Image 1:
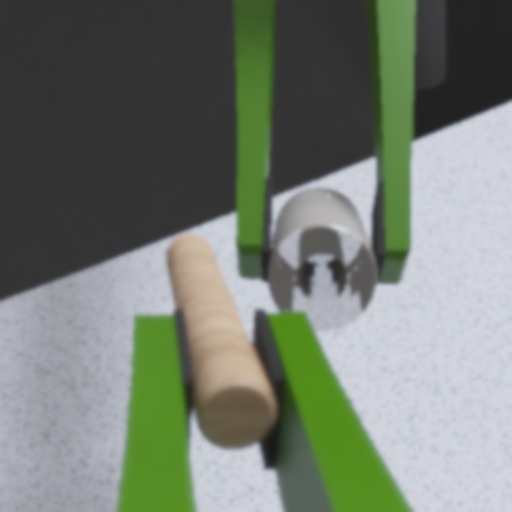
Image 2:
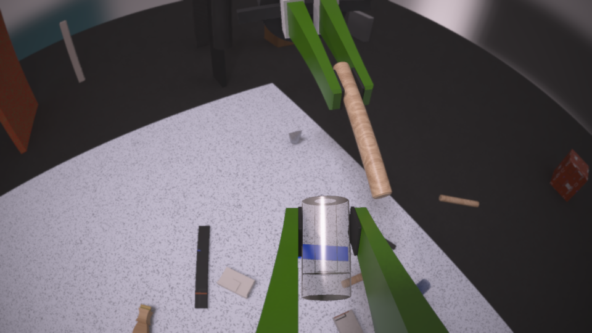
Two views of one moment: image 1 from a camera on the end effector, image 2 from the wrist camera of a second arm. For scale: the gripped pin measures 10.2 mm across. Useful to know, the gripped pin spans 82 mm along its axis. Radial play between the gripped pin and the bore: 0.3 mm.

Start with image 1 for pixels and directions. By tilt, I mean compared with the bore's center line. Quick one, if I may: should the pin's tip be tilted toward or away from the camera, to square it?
Toward
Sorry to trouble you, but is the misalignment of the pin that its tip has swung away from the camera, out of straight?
Yes
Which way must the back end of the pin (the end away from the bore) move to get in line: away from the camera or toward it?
Away from the camera
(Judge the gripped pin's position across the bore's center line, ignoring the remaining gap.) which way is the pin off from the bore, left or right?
left
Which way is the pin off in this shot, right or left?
It's off to the left.
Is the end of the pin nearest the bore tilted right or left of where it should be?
left
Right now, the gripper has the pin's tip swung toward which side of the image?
Left
